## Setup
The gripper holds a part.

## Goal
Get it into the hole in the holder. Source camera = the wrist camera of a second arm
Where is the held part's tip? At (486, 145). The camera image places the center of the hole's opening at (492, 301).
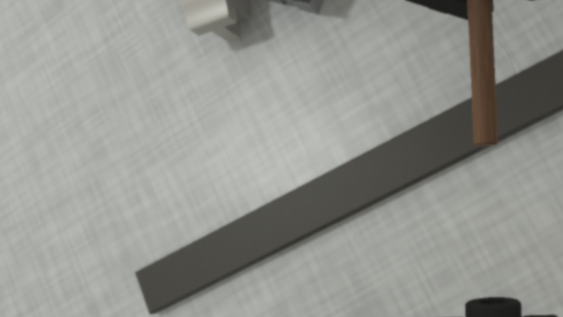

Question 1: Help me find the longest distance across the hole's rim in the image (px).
29

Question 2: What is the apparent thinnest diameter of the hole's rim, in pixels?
5

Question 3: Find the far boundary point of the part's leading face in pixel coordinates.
(486, 146)

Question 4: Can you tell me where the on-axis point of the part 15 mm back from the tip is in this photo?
(482, 61)

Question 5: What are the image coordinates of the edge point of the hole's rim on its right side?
(507, 301)

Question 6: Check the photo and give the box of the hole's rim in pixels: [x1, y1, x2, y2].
[478, 298, 507, 304]

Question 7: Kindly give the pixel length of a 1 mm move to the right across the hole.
5.5

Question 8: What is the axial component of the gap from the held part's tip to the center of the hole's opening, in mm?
28.4

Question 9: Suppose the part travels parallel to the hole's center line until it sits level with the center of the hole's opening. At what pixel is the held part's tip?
(493, 301)

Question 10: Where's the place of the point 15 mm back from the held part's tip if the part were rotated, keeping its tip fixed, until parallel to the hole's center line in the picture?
(482, 61)

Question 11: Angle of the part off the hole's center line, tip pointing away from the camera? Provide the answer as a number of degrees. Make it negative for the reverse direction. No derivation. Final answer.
0
